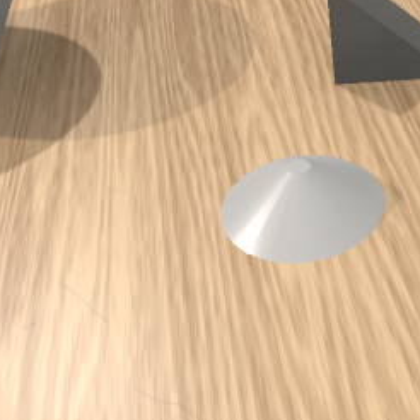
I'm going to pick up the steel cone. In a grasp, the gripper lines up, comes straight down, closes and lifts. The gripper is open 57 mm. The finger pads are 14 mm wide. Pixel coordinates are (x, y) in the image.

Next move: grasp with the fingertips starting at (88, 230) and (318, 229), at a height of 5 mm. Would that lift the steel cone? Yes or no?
No
